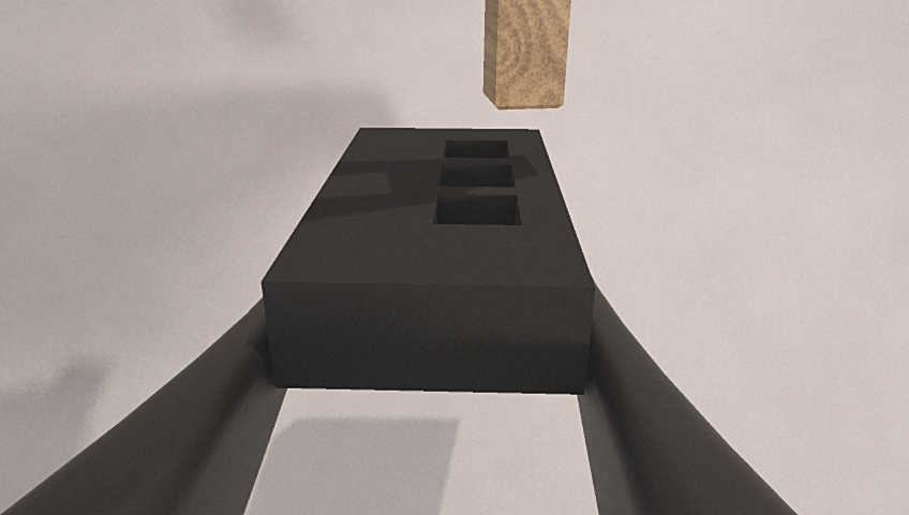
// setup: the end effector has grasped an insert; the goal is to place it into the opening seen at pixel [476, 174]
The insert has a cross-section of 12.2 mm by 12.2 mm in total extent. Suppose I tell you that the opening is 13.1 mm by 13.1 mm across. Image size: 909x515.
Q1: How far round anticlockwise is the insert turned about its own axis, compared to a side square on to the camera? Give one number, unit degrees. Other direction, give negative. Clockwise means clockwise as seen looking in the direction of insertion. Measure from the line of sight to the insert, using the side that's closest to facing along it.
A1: 13.7
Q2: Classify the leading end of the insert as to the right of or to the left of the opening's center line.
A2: Right
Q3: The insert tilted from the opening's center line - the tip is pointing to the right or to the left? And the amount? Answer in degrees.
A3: 0.0 degrees
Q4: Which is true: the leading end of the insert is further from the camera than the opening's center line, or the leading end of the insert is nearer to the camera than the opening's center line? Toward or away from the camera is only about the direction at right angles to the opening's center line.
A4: Further
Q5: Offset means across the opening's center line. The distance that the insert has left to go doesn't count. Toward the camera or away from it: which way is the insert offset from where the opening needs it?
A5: Away
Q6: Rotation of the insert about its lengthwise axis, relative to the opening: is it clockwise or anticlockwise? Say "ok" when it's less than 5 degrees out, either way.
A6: Anticlockwise
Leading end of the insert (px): [521, 102]
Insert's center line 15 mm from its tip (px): [525, 15]
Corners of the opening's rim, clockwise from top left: [441, 163], [511, 164], [515, 187], [438, 186]
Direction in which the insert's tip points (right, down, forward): [0.00, 0.91, 0.42]
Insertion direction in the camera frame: [0.00, 0.91, 0.42]
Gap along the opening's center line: 11.3 mm
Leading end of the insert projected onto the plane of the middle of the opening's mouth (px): [518, 162]
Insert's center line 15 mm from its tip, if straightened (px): [525, 15]
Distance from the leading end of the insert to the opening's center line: 11.4 mm
